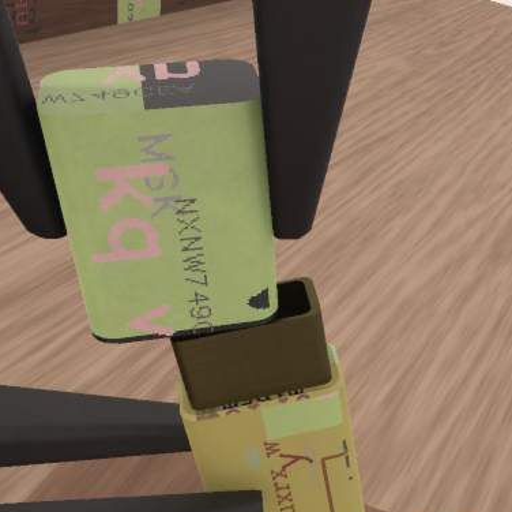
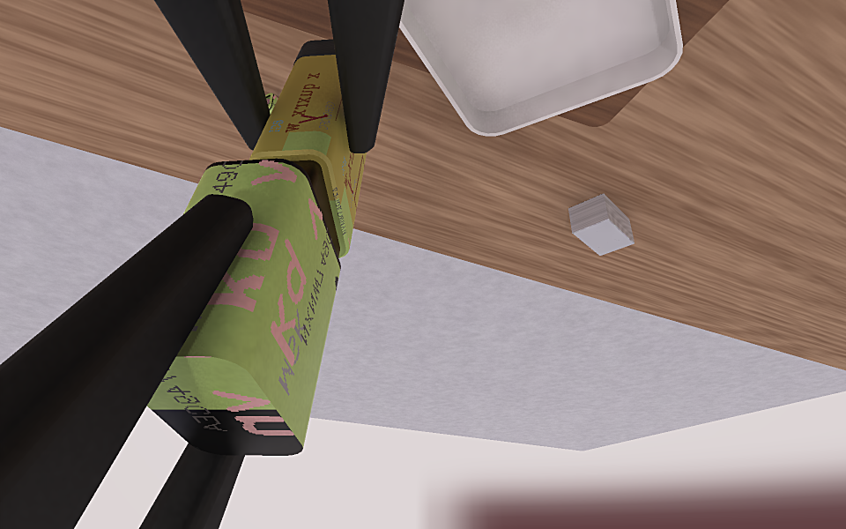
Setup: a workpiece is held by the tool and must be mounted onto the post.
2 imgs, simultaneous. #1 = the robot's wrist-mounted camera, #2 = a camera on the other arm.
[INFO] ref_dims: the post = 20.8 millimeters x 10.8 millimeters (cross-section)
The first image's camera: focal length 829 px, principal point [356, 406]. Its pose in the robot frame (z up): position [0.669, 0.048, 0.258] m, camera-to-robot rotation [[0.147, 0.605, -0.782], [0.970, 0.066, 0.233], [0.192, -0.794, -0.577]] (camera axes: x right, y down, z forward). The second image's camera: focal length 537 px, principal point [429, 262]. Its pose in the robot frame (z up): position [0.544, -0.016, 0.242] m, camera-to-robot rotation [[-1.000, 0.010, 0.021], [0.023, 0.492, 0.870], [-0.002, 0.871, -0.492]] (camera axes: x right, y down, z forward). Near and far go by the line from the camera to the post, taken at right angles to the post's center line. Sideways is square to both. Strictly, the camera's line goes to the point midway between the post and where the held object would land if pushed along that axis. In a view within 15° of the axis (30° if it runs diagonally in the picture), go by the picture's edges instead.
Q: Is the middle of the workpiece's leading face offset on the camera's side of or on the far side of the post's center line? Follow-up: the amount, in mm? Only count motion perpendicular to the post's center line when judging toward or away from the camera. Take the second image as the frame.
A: Camera's side, 7 mm
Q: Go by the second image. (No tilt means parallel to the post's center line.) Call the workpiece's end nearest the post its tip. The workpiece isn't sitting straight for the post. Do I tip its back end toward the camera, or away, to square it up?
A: Toward
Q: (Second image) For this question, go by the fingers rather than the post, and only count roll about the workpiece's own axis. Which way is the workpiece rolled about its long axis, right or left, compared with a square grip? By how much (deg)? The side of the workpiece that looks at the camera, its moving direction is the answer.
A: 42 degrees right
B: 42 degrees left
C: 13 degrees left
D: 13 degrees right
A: C
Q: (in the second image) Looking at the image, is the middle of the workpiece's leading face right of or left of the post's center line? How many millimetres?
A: Left, 3 mm
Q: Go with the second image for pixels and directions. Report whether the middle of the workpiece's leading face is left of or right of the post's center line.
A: Left
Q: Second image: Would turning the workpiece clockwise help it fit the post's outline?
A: Yes.
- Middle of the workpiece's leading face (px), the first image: [184, 305]
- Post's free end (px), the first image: [243, 308]
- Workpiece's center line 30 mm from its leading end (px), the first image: [151, 85]
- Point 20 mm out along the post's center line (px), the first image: [211, 171]
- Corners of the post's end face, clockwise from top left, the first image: [168, 303], [310, 275], [322, 313], [169, 344]
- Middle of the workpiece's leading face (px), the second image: [278, 224]
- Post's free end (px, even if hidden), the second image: [288, 256]
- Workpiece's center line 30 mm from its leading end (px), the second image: [216, 413]
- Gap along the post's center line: 2 mm
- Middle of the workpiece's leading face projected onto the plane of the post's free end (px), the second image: [281, 217]
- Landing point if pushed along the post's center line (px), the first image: [187, 316]
